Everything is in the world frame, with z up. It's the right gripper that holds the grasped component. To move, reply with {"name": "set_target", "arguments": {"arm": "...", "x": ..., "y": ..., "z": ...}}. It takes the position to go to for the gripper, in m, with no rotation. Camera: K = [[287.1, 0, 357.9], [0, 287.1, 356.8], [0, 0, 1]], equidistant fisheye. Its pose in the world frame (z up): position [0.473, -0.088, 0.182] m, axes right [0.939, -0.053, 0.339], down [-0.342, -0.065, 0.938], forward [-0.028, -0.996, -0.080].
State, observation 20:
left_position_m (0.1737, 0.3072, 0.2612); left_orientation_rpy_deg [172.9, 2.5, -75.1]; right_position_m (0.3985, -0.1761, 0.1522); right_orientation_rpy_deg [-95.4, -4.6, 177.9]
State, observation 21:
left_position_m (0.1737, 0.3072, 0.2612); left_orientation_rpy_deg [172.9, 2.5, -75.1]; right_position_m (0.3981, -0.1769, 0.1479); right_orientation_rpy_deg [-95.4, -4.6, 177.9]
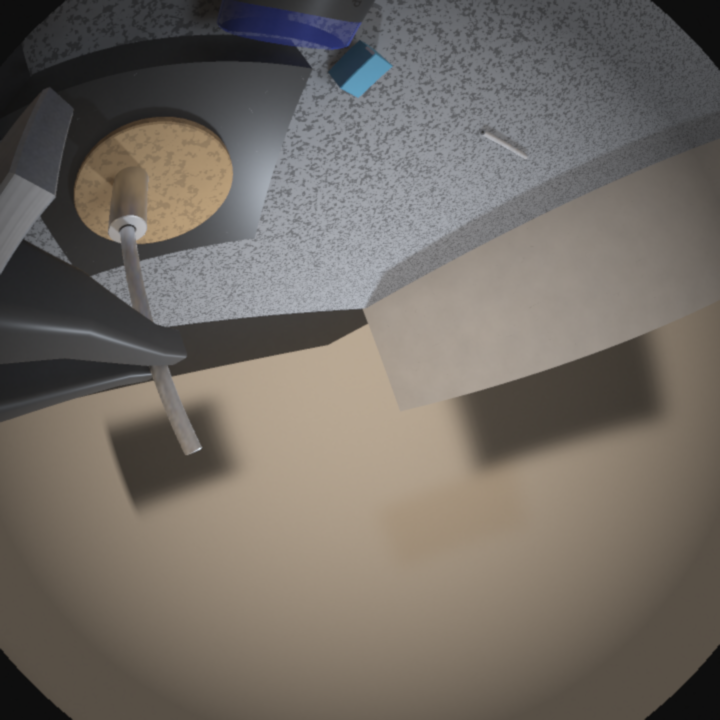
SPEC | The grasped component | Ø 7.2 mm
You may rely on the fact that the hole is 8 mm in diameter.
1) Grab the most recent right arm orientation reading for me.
[-95.4, -4.6, 177.9]
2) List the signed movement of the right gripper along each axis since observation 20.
(-0.0004, -0.0008, -0.0043)
